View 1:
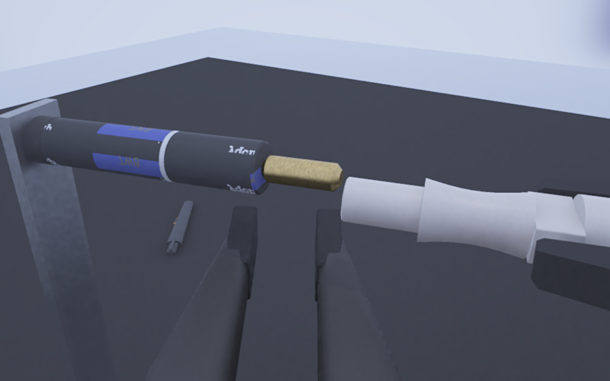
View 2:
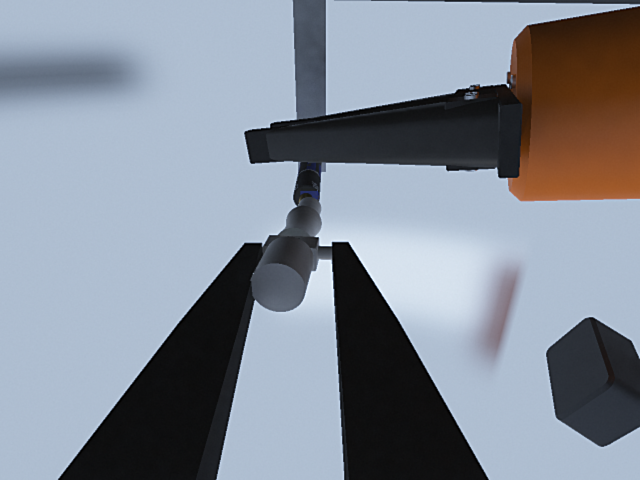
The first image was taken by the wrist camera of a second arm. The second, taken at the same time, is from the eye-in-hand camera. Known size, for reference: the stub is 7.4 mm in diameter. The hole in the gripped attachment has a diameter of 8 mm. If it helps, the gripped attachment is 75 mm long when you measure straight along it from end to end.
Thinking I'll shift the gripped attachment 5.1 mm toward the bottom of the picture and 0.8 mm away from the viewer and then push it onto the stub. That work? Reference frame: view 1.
No. That move goes the wrong way. Tilt the gripped attachment's rear end 6 degrees toward the viewer, pivoting on its leading end. Shift the gripped attachment 5.1 mm toward the top of the picture and 0.8 mm away from the viewer. Then guide it straight on.
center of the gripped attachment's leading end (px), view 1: (345, 199)
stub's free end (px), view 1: (341, 178)
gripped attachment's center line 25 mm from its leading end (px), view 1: (445, 213)
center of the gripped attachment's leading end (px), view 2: (309, 207)
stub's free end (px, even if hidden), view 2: (304, 214)
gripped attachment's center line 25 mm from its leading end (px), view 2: (301, 227)
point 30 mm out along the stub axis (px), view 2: (300, 242)
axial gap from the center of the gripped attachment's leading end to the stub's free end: 2.0 mm
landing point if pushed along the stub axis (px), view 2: (310, 206)
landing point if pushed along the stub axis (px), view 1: (337, 197)

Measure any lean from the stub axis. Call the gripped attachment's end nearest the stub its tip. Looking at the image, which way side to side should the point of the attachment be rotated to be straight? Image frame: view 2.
Left

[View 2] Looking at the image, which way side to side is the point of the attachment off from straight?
Right
